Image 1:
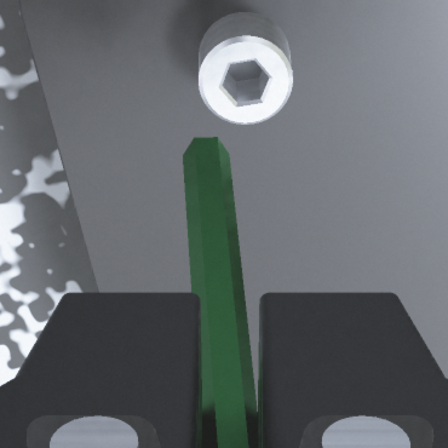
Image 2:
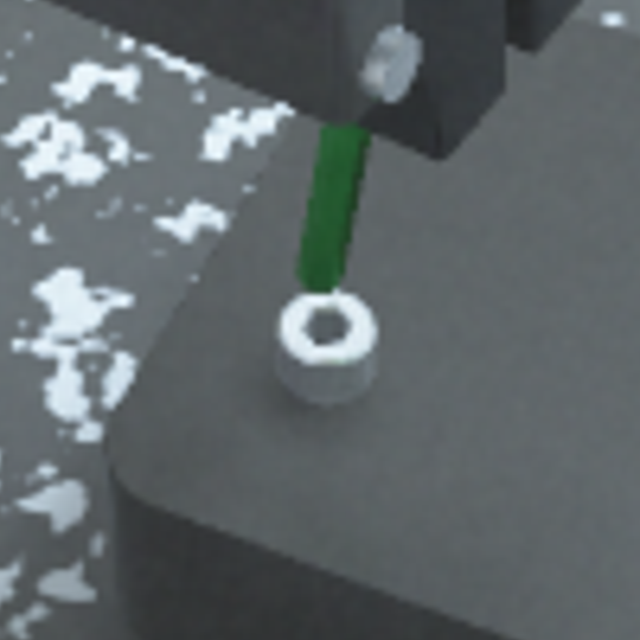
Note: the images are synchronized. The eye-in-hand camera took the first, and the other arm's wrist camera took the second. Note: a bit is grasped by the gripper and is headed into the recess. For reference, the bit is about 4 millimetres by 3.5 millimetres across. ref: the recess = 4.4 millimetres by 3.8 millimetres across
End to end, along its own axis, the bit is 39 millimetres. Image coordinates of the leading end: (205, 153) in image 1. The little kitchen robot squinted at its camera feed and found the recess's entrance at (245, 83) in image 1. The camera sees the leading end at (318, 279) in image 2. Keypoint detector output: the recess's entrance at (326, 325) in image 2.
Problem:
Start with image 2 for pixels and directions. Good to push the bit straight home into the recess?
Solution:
Not yet. Tilt the bit's rear end 7° left, pivoting on its leading end. Roll it 10° counterclockwise, as seen from its rear end. Shift the bit 0.7 mm right and 3.9 mm to the far side. Then guide it straight in.
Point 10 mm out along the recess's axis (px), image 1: (248, 133)
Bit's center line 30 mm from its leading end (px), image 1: (227, 395)
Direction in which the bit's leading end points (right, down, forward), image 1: [-0.06, -0.72, 0.69]
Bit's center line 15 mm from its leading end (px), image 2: (341, 159)
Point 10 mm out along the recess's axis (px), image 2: (327, 249)
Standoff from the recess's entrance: 10.6 mm
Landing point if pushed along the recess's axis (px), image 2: (317, 359)
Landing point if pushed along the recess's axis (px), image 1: (205, 98)
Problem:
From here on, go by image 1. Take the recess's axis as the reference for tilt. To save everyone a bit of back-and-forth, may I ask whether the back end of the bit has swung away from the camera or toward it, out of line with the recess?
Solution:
Away
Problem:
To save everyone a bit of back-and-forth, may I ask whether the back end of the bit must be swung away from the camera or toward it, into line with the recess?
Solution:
Toward
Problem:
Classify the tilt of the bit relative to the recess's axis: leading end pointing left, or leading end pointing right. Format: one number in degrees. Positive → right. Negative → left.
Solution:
-3
